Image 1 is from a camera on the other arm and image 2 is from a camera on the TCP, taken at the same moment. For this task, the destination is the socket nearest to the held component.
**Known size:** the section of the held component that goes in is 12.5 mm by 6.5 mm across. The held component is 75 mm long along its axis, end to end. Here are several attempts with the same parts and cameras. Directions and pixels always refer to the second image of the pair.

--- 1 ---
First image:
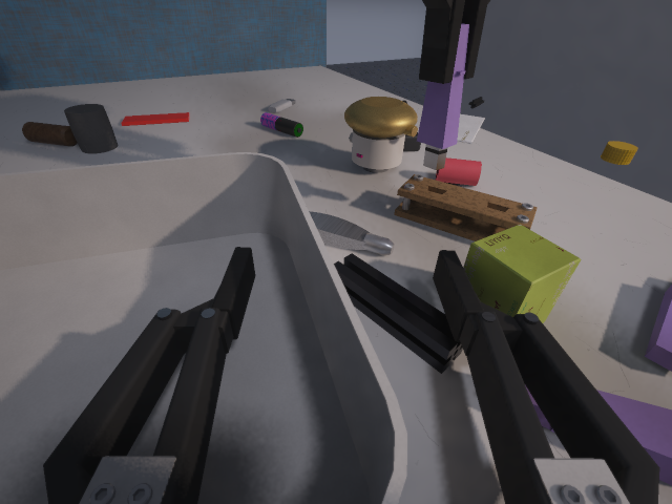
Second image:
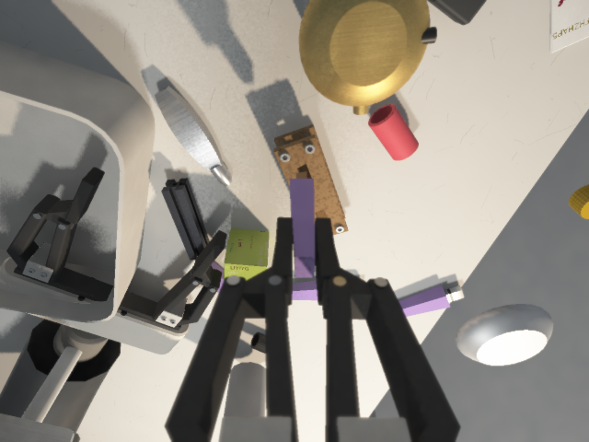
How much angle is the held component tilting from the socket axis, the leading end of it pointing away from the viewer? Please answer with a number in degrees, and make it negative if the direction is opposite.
+3
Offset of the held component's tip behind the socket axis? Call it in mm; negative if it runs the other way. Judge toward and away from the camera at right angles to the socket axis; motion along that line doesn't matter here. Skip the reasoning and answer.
-4.6
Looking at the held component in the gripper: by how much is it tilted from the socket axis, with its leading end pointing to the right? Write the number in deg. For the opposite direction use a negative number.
+1
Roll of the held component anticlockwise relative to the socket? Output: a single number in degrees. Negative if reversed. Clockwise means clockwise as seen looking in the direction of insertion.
-19

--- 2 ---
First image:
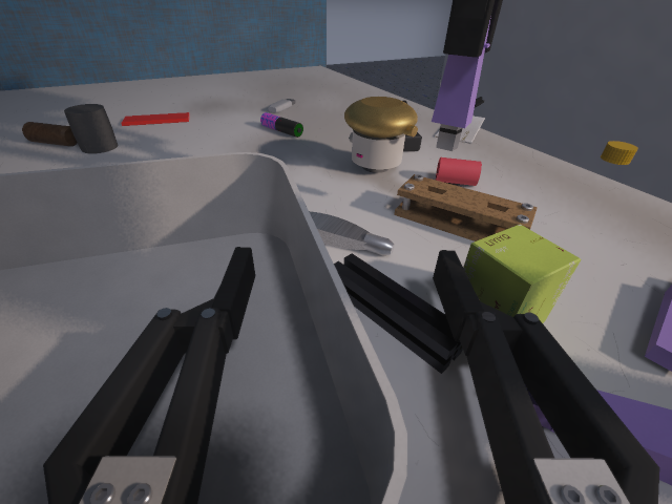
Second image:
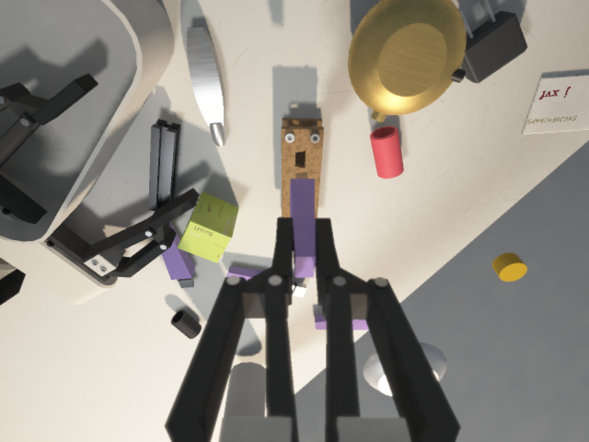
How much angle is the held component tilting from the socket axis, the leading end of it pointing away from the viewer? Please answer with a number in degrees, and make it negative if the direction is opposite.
0
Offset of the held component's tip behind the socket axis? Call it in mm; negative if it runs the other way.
0.0
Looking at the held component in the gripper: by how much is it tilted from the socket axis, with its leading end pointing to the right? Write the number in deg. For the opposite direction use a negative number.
0
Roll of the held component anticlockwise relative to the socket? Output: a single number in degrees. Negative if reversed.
0

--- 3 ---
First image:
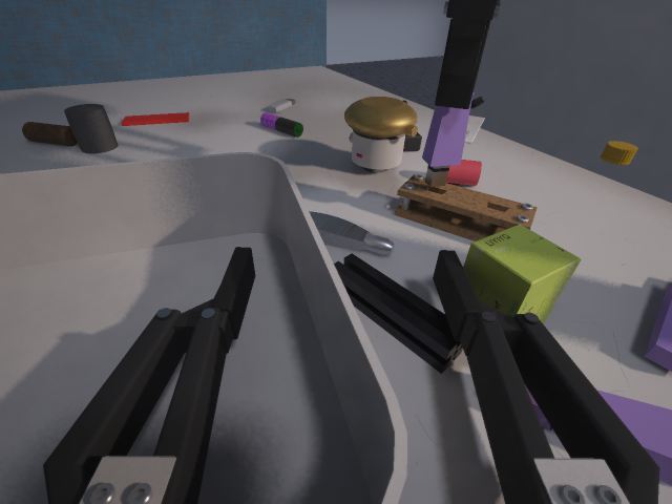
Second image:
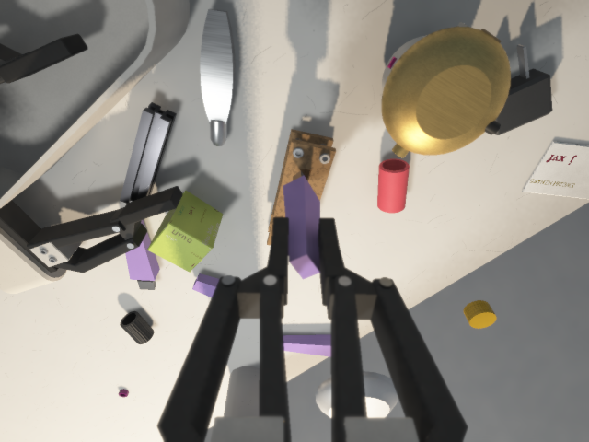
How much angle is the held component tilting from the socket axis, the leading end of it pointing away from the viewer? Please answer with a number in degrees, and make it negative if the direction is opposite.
0
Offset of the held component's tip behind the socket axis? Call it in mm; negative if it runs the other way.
-1.1
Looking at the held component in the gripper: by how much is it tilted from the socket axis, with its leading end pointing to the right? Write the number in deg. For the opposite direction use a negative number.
0
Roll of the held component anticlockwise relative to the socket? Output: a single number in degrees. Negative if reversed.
+43

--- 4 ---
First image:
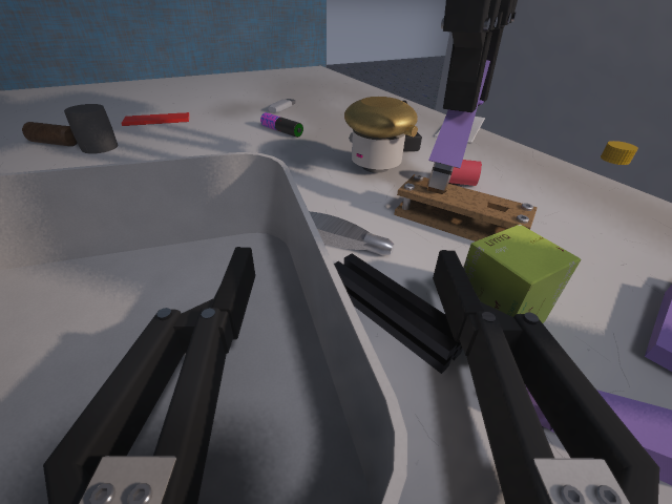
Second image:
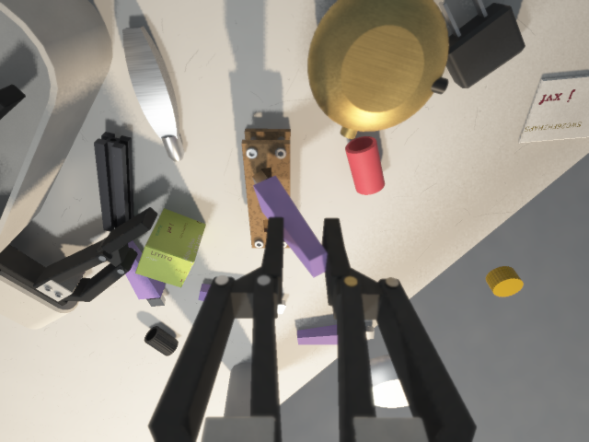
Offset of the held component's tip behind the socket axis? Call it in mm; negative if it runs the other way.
+1.3
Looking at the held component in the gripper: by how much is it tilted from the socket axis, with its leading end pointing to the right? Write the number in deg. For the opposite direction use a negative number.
-24
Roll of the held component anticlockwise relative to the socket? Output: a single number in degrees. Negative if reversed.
+12

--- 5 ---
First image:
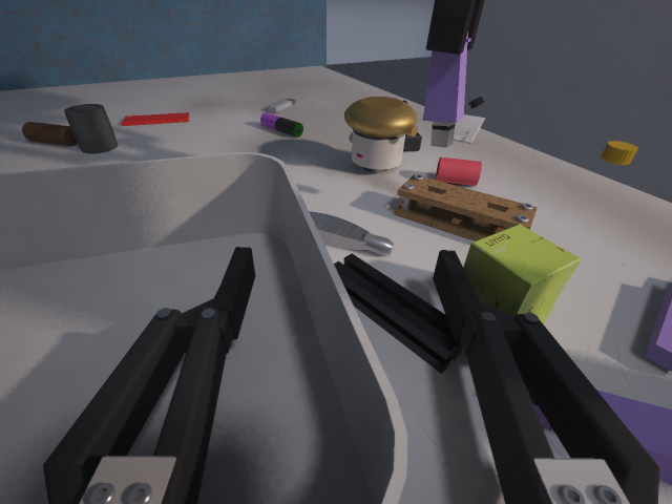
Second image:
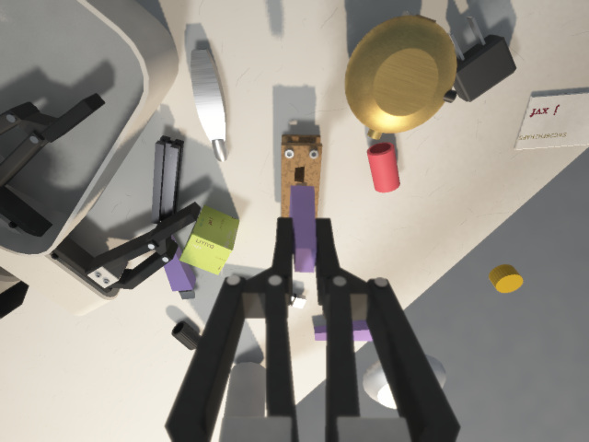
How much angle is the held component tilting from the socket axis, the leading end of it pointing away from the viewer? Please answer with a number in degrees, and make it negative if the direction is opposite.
+7
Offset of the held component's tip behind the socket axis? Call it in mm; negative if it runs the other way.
-3.3
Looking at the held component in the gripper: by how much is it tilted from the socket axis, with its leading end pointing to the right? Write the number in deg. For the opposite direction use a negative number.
0
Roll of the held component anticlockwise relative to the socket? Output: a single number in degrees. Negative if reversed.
-2
